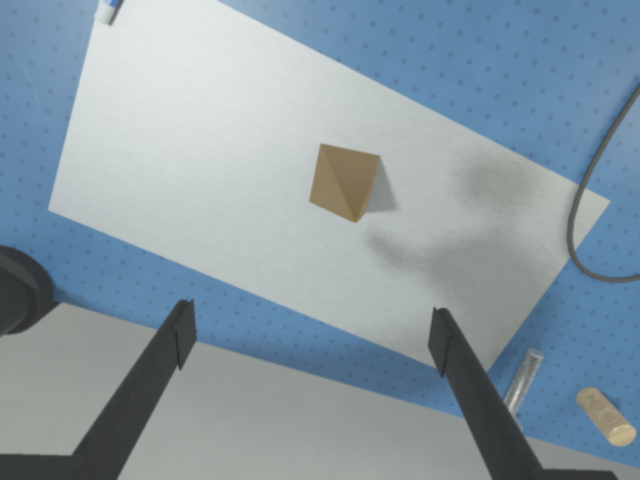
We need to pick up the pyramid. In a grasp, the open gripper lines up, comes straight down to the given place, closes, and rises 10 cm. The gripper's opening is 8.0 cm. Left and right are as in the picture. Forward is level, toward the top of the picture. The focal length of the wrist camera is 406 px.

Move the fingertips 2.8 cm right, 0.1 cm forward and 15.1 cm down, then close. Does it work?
Yes.
